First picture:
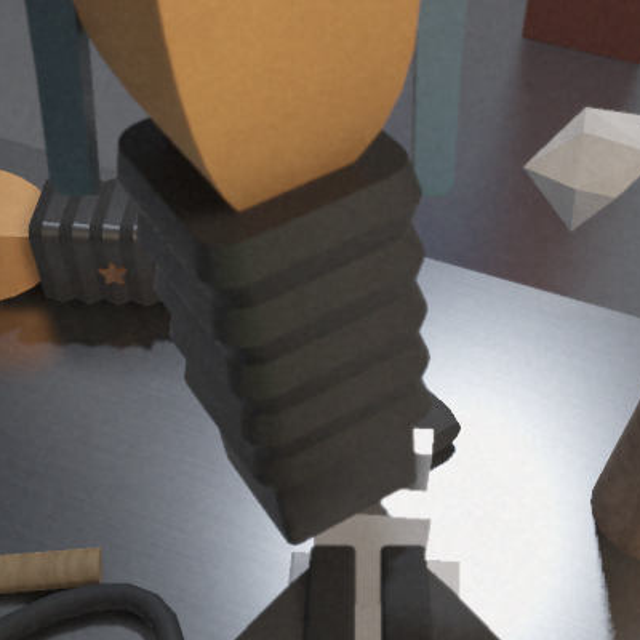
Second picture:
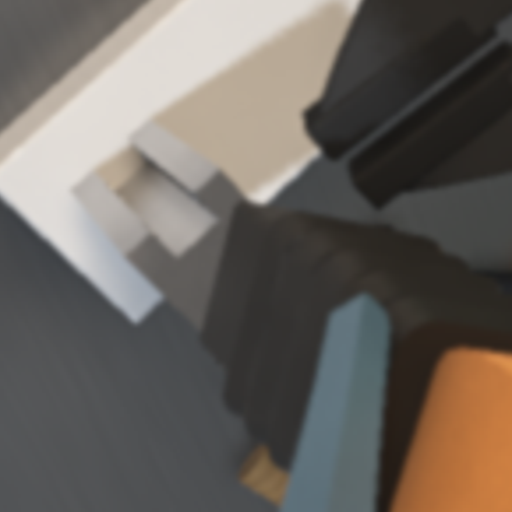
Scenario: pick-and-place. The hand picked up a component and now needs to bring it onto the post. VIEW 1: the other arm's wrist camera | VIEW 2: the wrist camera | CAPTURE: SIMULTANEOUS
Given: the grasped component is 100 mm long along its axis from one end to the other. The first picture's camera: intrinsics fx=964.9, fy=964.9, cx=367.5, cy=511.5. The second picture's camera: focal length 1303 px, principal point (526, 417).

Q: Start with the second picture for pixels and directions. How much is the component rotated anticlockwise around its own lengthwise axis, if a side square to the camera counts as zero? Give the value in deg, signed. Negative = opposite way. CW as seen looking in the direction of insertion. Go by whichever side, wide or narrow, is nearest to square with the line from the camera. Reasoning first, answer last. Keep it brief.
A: Across its leading end, its midline runs from (268, 356) to (309, 212)
Square to the camera, that would run from (236, 342) to (340, 228)
So it's rolled about 29° anticlockwise
Final answer: 29
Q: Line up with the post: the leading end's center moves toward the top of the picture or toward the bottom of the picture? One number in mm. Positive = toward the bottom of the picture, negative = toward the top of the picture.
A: -4.1
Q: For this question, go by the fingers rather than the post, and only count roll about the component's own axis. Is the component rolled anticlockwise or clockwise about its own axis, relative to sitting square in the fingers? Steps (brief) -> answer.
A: Across its leading end, its midline runs from (268, 356) to (309, 212)
Square in the fingers, that would run from (235, 342) to (341, 229)
So it's rolled about 30° anticlockwise
Final answer: Anticlockwise
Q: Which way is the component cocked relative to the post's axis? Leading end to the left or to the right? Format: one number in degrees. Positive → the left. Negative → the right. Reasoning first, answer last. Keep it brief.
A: Leading end at (288, 285)
50 mm back along its center line: (436, 415)
If it were straight, that would be at (407, 386)
The difference has a component of 29.7 px to the right
At about 7.6 px/mm, that's 29.7 / 7.6 = 3.9 mm
Its tail end leans asin(3.9 / 50) = 4° that way, so its leading end points to the left
Final answer: 4
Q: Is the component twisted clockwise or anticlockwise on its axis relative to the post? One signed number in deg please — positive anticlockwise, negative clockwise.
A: 34
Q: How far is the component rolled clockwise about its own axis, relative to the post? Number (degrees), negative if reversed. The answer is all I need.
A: -34
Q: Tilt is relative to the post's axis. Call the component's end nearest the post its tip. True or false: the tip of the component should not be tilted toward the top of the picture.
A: True
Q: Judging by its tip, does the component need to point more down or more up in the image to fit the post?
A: down
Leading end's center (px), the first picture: (320, 466)
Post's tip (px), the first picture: (374, 469)
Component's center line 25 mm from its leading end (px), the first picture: (298, 355)
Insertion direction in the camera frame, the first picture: [-0.04, 0.60, 0.80]
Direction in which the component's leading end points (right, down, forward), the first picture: [0.09, 0.60, 0.80]
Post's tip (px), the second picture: (216, 258)
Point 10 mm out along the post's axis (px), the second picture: (233, 273)
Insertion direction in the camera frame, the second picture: [-0.44, -0.33, 0.83]
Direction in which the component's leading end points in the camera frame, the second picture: [-0.51, -0.41, 0.76]
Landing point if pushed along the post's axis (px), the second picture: (277, 276)
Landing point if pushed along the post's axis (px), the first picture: (320, 488)
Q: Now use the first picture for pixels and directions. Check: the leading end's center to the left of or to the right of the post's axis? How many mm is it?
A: 9.1 mm left
